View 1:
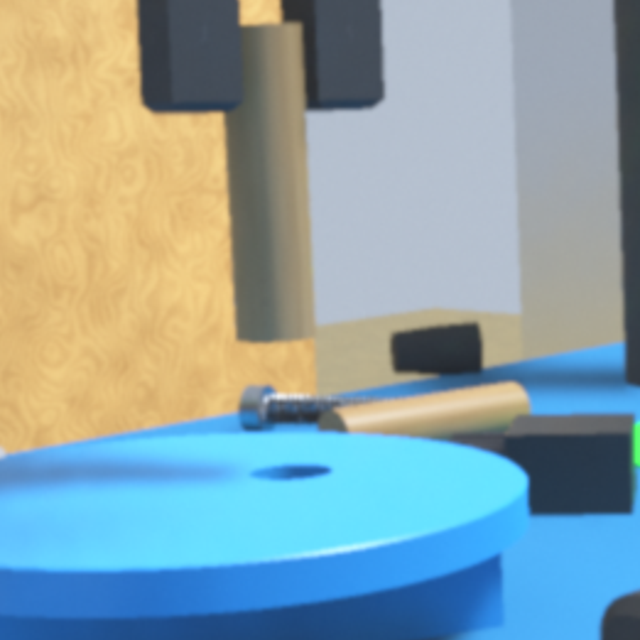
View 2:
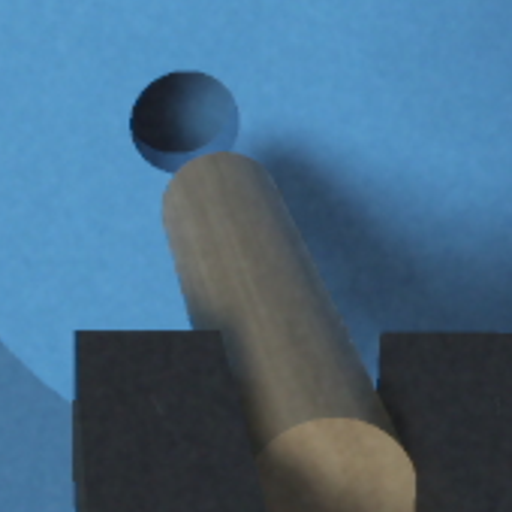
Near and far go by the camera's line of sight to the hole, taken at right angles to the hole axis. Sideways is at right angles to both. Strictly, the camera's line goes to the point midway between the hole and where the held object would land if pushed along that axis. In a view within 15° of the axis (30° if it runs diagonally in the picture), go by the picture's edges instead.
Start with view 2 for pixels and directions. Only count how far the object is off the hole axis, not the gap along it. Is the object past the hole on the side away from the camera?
Yes
